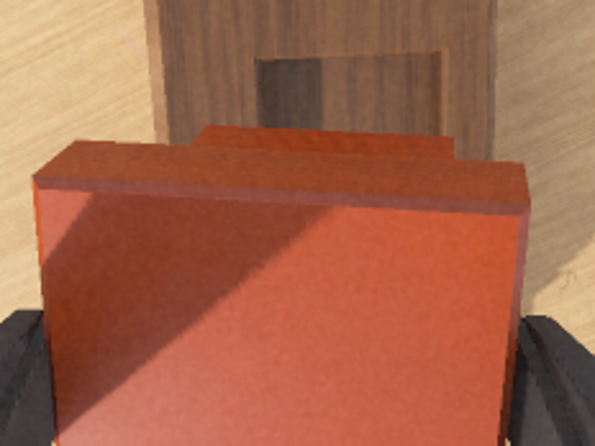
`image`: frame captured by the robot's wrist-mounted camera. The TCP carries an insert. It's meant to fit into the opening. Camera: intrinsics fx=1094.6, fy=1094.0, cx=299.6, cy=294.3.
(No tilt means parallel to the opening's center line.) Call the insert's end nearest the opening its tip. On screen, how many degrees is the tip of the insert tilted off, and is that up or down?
3°, up
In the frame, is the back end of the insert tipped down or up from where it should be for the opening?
down
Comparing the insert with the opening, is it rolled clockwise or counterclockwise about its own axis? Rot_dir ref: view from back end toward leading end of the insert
Clockwise
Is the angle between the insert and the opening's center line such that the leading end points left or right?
Right
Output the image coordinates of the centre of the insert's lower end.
[326, 247]
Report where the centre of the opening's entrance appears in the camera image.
[353, 146]
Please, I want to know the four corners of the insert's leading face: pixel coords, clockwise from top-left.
[206, 124], [454, 136], [438, 362], [211, 345]
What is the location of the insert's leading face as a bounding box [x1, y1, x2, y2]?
[206, 124, 454, 362]
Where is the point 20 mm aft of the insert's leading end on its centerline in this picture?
[308, 302]
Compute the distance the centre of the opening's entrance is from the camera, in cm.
21.6 cm
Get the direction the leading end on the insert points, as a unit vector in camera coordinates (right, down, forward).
[0.14, -0.39, 0.91]
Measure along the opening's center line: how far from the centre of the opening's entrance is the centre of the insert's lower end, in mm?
Hard to tell from nearly end-on: probably 56 to 78 mm. A look from the side would help.
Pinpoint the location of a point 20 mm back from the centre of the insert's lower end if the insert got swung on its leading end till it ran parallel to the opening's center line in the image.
[335, 296]
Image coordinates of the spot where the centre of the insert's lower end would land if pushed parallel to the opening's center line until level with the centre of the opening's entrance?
[308, 150]
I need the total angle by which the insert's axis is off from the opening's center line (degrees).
10°
